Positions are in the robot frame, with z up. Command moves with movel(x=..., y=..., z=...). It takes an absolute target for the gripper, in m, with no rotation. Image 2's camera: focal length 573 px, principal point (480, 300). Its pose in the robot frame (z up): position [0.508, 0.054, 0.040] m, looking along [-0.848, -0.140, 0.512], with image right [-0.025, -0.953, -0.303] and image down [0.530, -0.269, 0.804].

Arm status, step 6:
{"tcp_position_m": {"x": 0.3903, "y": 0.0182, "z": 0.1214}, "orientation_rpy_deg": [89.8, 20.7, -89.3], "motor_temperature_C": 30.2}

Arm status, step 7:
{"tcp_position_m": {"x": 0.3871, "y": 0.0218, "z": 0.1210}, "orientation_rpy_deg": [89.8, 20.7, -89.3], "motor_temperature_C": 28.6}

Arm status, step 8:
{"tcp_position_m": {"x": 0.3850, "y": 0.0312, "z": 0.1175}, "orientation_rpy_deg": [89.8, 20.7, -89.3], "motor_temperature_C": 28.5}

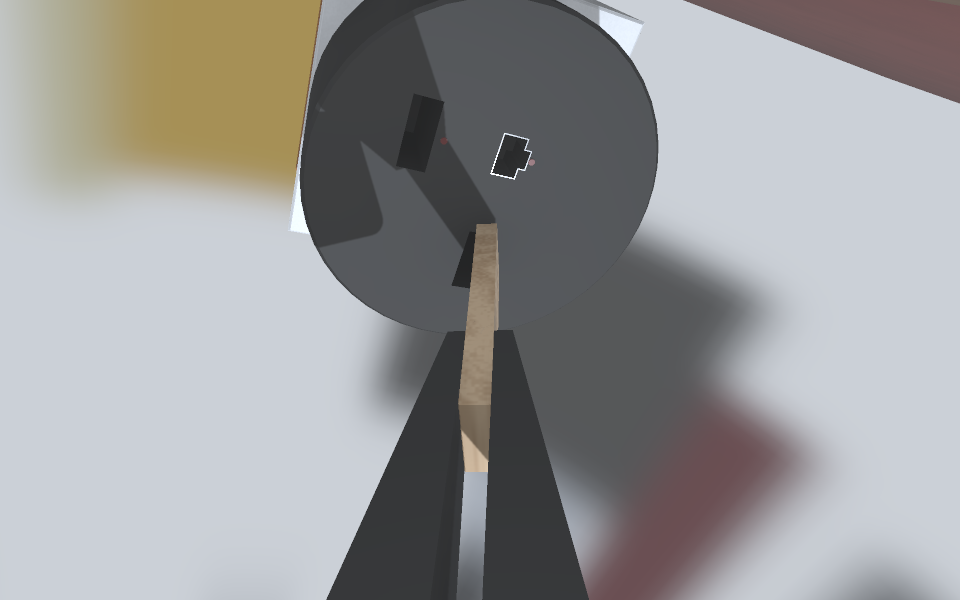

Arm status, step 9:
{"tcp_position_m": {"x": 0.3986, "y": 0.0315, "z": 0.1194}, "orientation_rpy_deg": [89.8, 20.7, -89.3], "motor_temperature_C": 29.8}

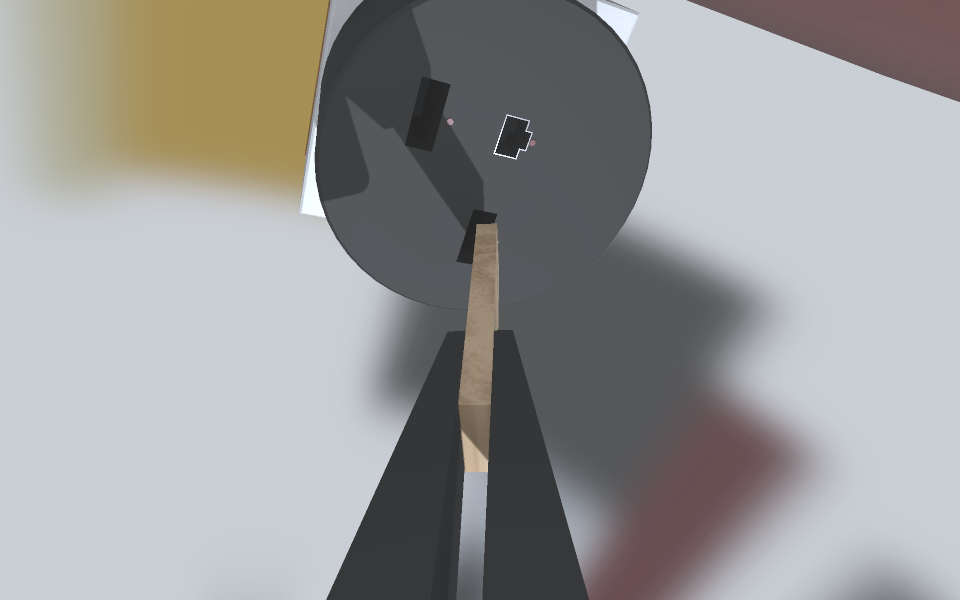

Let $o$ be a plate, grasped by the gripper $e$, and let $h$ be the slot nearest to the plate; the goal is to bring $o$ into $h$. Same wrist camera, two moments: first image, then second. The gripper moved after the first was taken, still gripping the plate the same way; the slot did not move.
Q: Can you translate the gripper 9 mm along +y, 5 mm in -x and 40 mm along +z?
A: movel(x=0.3936, y=0.0405, z=0.1594)
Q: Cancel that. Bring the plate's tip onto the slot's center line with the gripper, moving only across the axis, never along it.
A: movel(x=0.3986, y=0.0314, z=0.1233)
